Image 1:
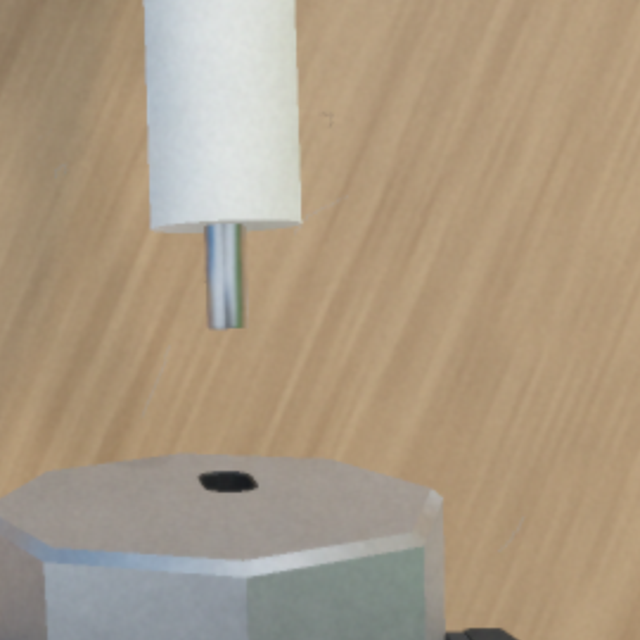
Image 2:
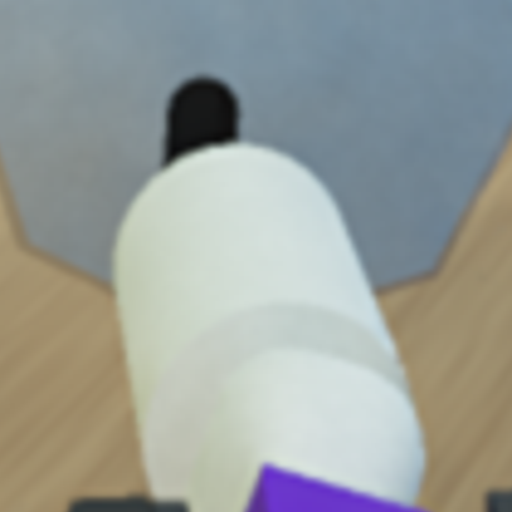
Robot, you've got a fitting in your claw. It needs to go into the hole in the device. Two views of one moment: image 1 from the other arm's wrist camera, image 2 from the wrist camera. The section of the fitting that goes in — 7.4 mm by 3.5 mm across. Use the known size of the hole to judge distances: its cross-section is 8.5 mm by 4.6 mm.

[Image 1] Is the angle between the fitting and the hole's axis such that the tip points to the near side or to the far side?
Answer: near side
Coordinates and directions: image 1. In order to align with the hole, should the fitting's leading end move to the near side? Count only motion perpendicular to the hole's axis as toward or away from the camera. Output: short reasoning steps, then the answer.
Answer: Image 1: tip at (228, 328), hole at (227, 481)
Image 2: tip at (214, 208), hole at (201, 141)
Let g be the gap along the axis, d the offset away from image 1's camera, and s the offset to the right in image 1
s ≈ 0.5 mm
In image 1 it looks 13.9 mm out along the axis: 0.97 g + 0.22 d = 13.9
In image 2 it looks 4.0 mm out along the axis: 0.24 g + 0.72 d - 0.65 s = 4.0
Solving: g = 14.0 mm, d = 1.3 mm
Answer: yes
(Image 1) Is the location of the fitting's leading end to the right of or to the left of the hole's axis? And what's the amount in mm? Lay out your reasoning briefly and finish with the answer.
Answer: Tip at (228, 328), hole at (227, 481)
Gap along the axis ≈ 13.9 mm
Pushed straight in, it lands at (233, 477)
Its miss has a component of 5.8 px right
Scale that way ≈ 10.93 px/mm
Offset = 5.8 / 10.93 = 0.5 mm
Answer: right, 0.5 mm
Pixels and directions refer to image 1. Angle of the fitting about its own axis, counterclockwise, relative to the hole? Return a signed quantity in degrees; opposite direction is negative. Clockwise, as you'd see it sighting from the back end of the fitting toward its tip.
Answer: -14
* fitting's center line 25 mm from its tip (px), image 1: (220, 57)
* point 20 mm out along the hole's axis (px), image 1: (220, 264)
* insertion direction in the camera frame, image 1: [0.05, 0.99, 0.10]
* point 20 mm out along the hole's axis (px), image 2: (240, 212)
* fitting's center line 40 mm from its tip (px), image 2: (295, 494)
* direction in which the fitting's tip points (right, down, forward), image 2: [0.01, -0.22, 0.98]
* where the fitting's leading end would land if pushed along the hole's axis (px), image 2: (188, 159)
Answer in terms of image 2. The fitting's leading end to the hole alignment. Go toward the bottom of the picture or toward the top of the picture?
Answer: up
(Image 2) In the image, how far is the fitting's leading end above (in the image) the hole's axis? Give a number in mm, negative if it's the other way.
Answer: -1.3
